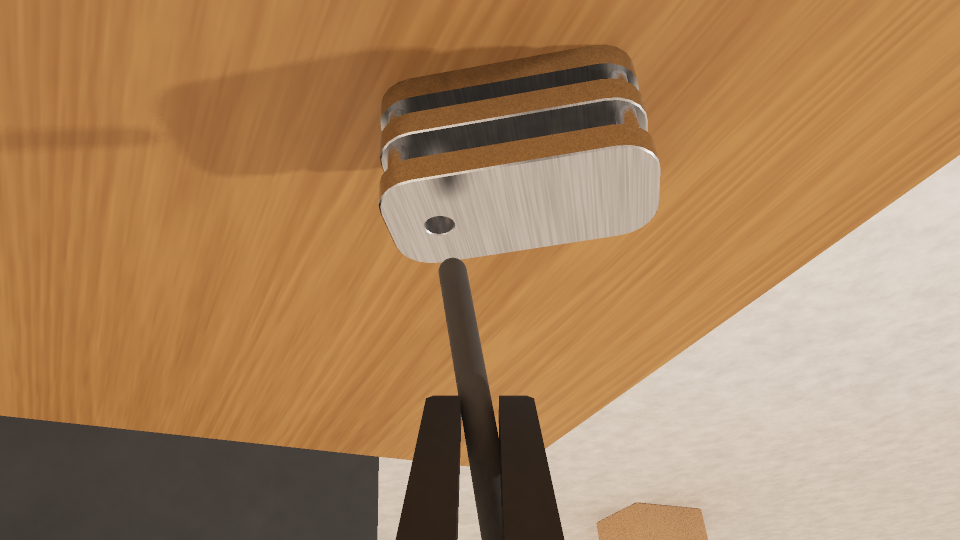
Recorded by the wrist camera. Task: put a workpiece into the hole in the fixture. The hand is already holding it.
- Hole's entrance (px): [439, 225]
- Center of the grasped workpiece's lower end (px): [450, 260]
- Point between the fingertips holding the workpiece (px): [480, 406]
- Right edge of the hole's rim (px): [454, 225]
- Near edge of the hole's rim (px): [439, 216]
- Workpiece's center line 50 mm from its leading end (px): [486, 463]
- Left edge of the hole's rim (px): [425, 226]
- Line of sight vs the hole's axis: 52°
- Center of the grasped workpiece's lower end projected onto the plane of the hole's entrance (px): [449, 224]
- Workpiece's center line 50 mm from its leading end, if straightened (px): [460, 468]
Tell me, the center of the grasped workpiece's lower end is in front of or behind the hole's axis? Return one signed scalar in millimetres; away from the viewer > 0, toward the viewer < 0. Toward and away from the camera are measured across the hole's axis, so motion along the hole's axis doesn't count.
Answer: -0.4
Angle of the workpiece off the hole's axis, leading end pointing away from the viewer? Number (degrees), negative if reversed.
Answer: 1
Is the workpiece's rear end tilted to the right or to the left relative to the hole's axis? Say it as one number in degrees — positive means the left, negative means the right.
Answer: -6
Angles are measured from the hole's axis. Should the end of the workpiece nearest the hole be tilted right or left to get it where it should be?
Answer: right
